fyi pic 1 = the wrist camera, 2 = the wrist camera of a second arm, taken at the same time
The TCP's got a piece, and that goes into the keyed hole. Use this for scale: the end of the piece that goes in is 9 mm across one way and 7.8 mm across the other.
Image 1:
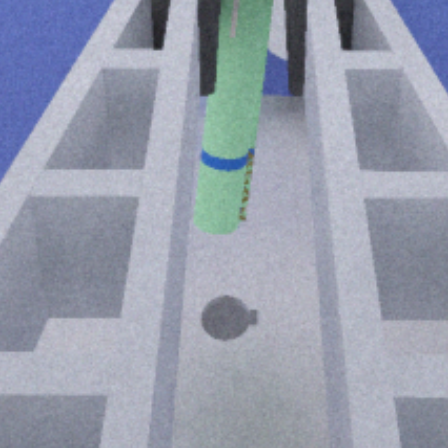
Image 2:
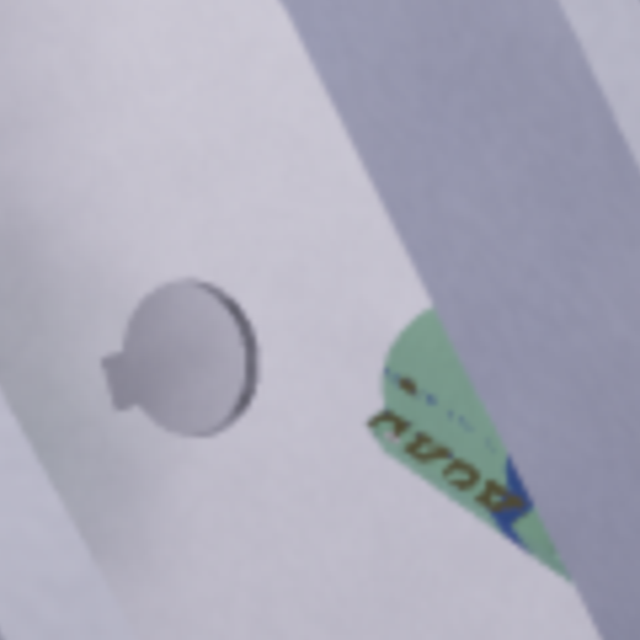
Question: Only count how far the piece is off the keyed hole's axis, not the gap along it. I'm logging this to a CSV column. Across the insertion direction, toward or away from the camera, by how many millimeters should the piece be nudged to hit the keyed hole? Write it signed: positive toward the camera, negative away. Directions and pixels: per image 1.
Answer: 1.5
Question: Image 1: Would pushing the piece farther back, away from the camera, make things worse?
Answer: Yes
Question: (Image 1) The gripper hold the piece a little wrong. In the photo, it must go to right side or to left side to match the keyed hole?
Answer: Right side
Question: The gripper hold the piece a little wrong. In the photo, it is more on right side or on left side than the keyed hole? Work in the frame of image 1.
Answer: Left side
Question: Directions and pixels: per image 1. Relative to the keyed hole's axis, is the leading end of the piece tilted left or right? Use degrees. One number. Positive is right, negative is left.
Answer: -8
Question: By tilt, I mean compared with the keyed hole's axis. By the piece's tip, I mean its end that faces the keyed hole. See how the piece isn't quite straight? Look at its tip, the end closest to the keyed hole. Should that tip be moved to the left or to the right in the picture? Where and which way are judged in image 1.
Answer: Right
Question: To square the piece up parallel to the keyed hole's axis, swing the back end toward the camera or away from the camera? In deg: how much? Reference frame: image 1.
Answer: toward, 19°
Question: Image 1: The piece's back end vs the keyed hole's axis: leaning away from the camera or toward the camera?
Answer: away
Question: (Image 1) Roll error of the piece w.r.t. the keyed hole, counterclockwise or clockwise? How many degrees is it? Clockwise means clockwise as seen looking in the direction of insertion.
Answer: counterclockwise, 26°
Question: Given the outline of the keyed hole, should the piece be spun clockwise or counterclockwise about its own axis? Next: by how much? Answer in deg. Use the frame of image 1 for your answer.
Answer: clockwise, 26°
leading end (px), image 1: x=216, y=222
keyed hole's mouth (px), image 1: x=225, y=317
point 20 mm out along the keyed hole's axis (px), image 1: x=224, y=240
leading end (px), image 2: x=448, y=374
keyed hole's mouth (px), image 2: x=191, y=358
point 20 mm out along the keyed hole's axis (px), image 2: x=388, y=354
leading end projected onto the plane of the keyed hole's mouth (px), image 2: x=219, y=376
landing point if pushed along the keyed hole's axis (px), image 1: x=218, y=310
